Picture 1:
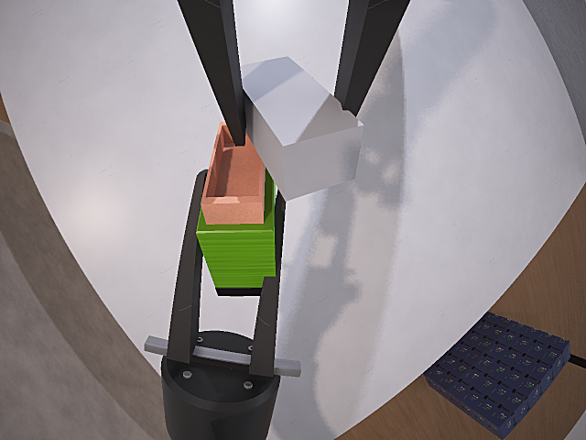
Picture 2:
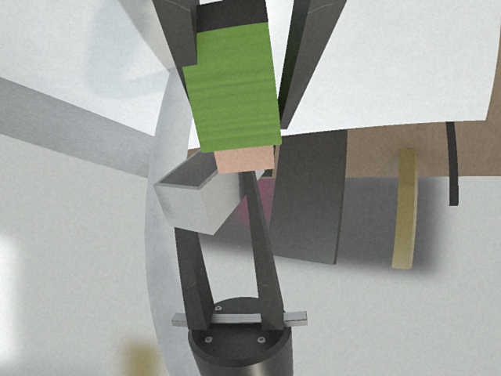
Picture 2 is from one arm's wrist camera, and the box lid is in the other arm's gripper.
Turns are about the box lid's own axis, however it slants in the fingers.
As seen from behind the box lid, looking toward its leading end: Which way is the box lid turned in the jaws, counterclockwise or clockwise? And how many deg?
21.6° counterclockwise
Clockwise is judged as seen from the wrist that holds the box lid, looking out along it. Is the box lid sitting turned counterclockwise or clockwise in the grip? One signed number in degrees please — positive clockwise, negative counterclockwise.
-21.6
